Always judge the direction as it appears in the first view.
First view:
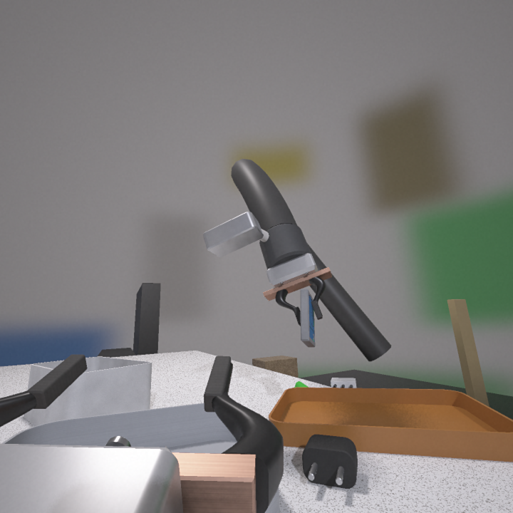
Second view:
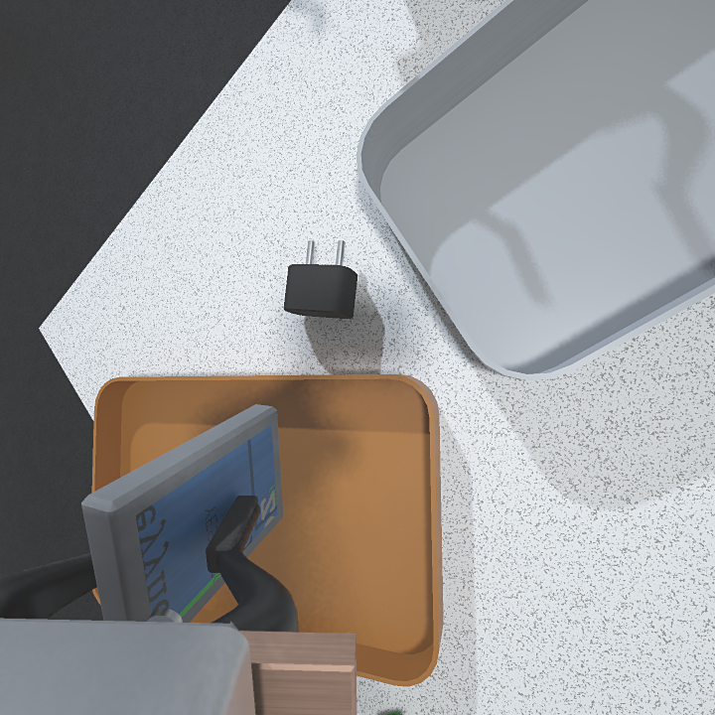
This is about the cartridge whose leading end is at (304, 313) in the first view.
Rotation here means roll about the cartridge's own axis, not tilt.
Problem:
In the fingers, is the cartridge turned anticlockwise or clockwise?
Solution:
clockwise
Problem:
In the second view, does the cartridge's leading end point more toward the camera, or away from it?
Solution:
toward
